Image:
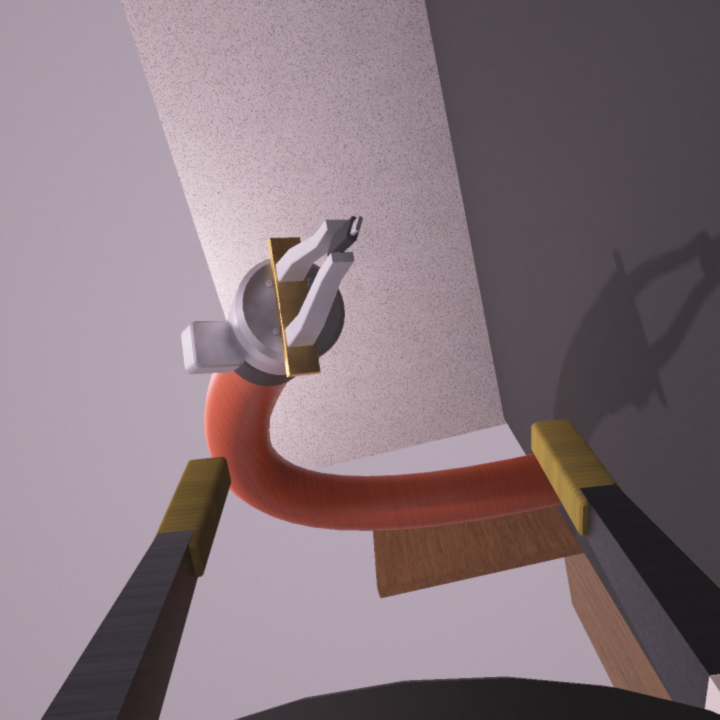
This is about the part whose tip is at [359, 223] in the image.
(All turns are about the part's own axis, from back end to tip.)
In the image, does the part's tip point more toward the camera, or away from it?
toward
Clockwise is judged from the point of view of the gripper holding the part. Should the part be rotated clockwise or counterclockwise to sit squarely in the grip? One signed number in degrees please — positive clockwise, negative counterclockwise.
24
